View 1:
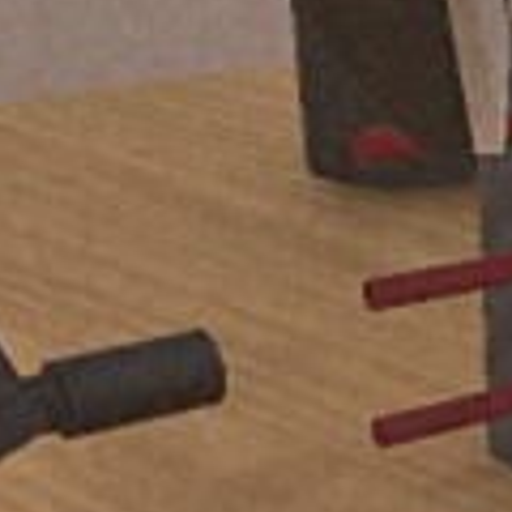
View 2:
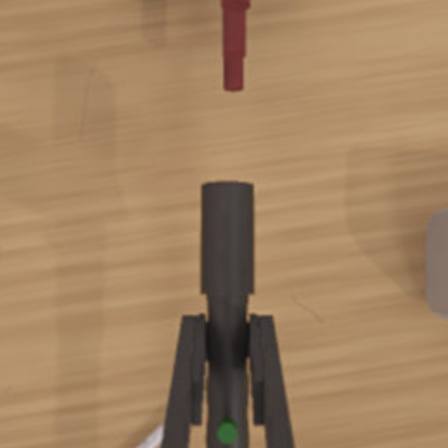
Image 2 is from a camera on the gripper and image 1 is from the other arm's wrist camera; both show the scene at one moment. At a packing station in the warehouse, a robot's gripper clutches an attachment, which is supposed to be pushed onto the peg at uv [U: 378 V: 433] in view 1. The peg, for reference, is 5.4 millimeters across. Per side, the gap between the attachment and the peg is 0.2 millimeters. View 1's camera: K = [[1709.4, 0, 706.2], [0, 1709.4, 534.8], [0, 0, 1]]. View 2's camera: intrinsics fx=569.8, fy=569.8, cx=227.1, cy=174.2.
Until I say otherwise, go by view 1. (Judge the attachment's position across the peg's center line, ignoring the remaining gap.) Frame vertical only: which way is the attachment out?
Toward the top
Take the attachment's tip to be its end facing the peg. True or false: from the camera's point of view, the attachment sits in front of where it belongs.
True
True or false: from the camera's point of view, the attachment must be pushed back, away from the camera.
True
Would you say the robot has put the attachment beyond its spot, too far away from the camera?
No
